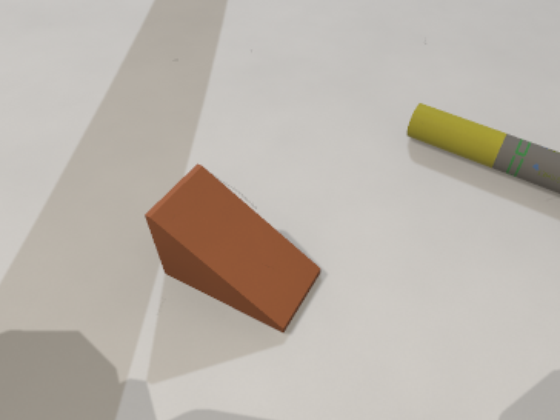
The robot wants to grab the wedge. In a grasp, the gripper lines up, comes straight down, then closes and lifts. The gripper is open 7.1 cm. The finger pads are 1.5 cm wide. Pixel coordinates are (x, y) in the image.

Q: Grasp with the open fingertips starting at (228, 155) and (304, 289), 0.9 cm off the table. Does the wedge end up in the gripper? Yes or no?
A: No
